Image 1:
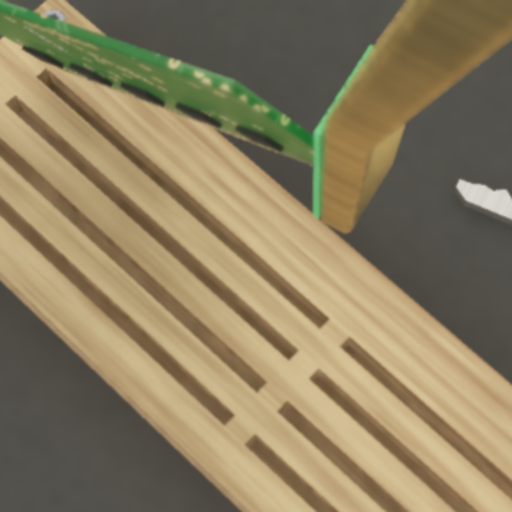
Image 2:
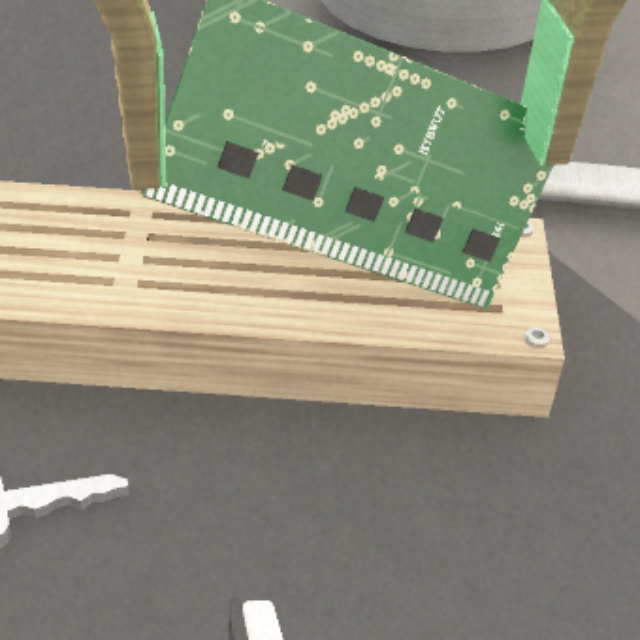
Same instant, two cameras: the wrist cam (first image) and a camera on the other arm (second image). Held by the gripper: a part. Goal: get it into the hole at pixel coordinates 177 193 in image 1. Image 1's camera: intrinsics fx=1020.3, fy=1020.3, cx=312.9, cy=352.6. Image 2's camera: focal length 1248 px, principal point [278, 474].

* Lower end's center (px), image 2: [323, 255]

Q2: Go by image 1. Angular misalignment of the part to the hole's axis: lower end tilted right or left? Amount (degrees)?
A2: 30° right

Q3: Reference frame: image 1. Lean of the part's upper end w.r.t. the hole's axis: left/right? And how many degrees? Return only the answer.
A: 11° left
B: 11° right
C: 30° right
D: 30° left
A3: D
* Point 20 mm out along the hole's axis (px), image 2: [326, 220]
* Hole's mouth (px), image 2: [319, 296]
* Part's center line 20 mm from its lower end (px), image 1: [133, 76]

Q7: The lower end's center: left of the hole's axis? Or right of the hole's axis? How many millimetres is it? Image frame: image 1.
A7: 7.8 mm right

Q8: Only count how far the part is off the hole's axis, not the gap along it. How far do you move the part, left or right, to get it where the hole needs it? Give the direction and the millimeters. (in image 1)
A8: 7.8 mm left
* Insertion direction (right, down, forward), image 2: [-0.05, 0.69, 0.72]
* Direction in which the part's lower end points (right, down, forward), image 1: [0.49, 0.17, 0.86]
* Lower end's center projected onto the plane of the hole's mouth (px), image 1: [210, 164]

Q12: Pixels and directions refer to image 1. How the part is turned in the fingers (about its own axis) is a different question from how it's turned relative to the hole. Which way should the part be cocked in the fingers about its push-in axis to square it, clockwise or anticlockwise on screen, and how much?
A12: clockwise, 4°

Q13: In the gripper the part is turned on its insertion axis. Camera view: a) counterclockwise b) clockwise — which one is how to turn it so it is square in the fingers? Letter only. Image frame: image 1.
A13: b
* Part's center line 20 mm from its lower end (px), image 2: [360, 162]
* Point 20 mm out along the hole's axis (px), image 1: [164, 145]

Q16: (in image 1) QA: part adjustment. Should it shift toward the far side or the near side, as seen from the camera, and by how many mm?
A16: Near side, 4.8 mm

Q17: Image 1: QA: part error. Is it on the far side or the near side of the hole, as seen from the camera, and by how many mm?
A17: Far side, 4.8 mm

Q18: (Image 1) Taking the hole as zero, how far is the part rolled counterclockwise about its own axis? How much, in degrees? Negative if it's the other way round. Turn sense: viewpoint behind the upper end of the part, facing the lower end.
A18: 13

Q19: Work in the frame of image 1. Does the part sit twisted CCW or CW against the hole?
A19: It sits twisted 13° CCW.

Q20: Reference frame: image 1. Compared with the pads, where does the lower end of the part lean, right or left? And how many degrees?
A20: 23° right
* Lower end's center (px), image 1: [202, 119]
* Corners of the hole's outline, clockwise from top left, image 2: [140, 279], [500, 305], [500, 313], [138, 288]
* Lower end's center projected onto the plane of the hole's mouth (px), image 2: [317, 323]

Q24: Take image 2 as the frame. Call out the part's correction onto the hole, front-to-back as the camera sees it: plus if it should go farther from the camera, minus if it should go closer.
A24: +9.2 mm

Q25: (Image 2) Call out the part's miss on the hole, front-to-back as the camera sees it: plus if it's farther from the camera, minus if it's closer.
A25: -9.2 mm
